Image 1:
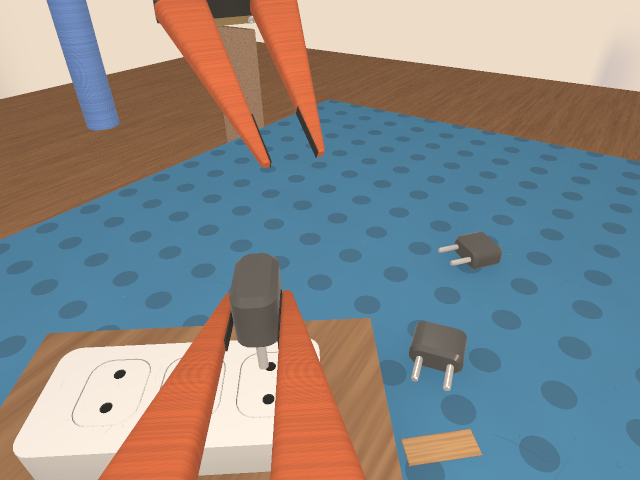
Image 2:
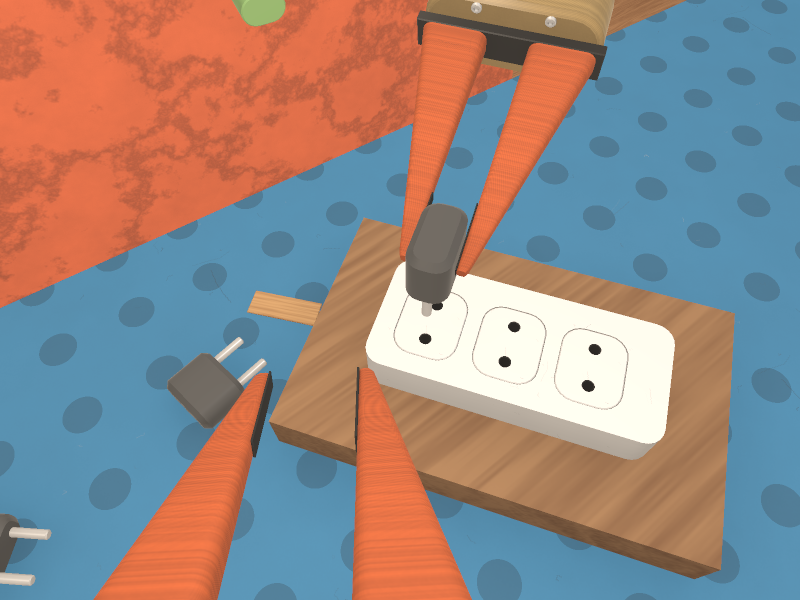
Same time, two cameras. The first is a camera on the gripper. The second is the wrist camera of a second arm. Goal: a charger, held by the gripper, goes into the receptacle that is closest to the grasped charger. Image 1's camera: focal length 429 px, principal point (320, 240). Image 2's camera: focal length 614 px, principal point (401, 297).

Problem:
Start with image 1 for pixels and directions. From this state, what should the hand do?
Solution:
It's lined up and straight, so push it straight in.
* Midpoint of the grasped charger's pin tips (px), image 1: (265, 349)
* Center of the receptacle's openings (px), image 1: (269, 382)
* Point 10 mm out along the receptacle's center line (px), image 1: (267, 368)
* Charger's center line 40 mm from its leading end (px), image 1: (255, 282)
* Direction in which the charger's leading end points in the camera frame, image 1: [0.02, 0.82, 0.57]
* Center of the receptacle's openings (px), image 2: (431, 321)
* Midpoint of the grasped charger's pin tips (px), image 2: (432, 295)
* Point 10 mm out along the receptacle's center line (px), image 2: (431, 311)
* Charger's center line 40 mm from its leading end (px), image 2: (437, 239)
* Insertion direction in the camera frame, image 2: [0.01, 0.53, 0.85]
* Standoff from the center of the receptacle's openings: 23.6 mm
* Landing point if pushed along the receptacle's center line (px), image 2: (431, 321)
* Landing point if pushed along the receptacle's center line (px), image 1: (269, 382)
